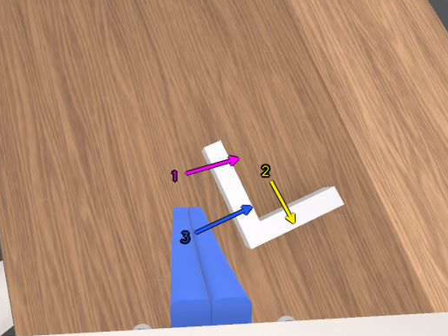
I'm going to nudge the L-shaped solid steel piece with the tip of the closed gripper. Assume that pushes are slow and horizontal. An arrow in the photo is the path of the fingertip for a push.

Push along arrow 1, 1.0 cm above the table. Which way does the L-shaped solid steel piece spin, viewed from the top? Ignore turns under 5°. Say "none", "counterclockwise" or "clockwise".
clockwise
